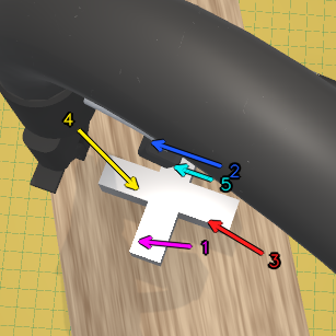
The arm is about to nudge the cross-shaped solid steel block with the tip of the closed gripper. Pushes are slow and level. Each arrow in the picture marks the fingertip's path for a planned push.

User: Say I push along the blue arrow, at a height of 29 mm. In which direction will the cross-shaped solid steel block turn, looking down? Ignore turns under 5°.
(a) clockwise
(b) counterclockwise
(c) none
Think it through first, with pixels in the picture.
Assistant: The push goes from (220, 165) to (153, 142).
In the picture, it goes mostly left.
The center of mass is at (168, 195).
The push's line passes above the center of mass.
Pushing left, above the center of mass, turns it counterclockwise.
Answer: b
